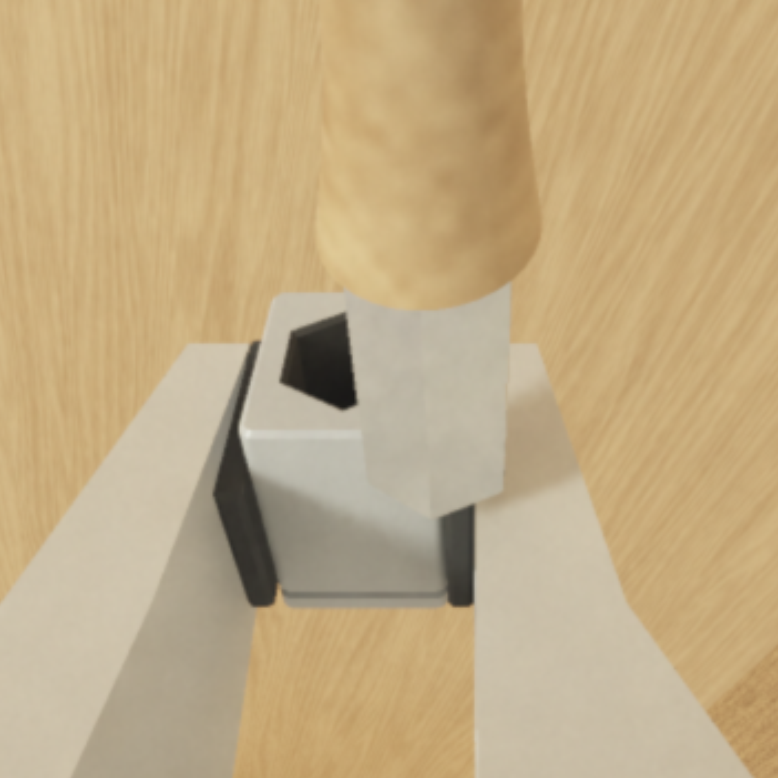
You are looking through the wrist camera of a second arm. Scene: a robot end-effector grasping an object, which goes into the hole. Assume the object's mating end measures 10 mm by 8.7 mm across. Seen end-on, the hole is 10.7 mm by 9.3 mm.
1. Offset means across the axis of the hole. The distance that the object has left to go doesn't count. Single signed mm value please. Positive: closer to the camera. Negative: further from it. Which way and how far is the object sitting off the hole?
13.0

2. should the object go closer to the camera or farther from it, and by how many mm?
farther from the camera, 13.0 mm

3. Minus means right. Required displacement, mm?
5.6 mm

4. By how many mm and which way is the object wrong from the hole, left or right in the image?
5.6 mm right

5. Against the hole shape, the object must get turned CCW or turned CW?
CCW
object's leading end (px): [439, 461]
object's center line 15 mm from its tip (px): [432, 283]
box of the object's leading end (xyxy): [373, 411, 502, 516]
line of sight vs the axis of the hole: 47°
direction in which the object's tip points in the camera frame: [0.00, 0.74, 0.67]
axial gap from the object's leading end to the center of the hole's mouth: 1.8 mm
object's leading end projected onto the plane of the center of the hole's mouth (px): [439, 478]
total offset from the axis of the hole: 14.2 mm
